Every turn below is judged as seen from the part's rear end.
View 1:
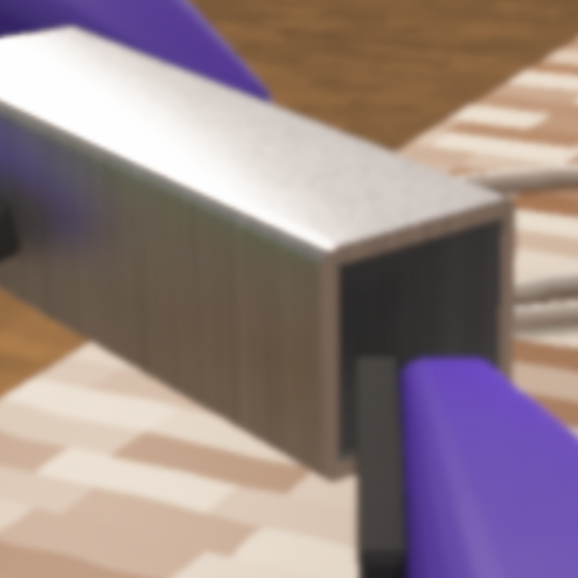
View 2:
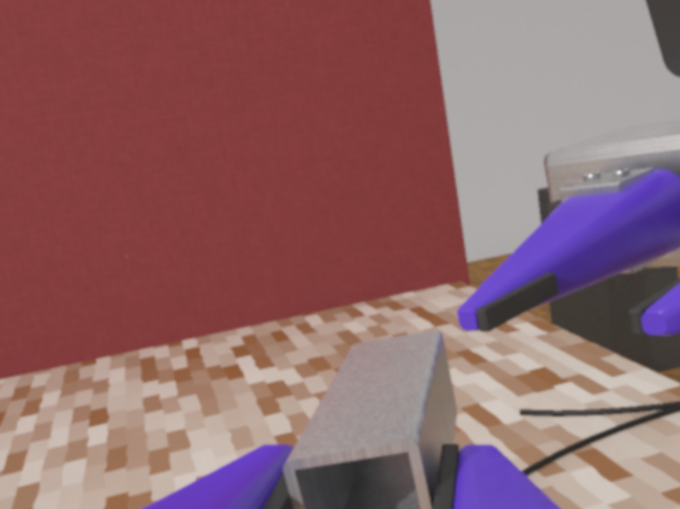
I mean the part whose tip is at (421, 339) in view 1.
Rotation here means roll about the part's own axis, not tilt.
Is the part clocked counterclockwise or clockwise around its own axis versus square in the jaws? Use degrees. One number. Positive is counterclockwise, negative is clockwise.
+10

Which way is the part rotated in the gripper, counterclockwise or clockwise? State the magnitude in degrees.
Counterclockwise, 10°
